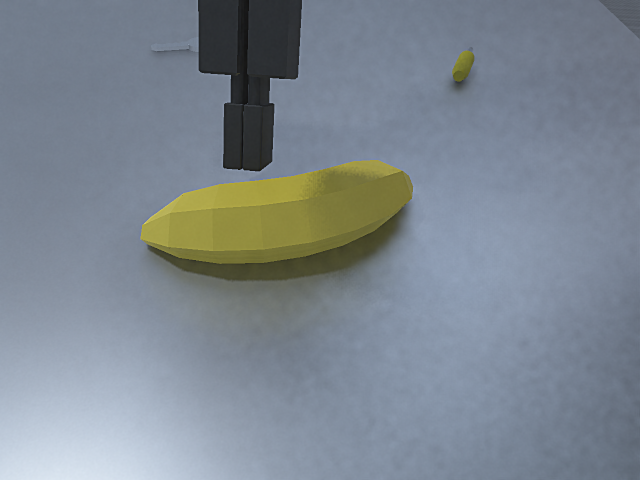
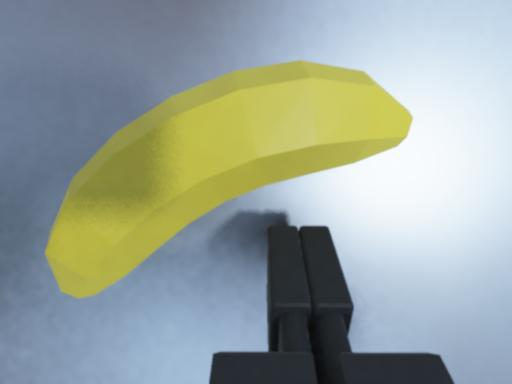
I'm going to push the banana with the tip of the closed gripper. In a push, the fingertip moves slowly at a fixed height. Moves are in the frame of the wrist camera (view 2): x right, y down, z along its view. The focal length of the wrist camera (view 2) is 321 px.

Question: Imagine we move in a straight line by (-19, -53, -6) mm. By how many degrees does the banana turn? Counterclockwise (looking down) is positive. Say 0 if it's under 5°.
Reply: 45
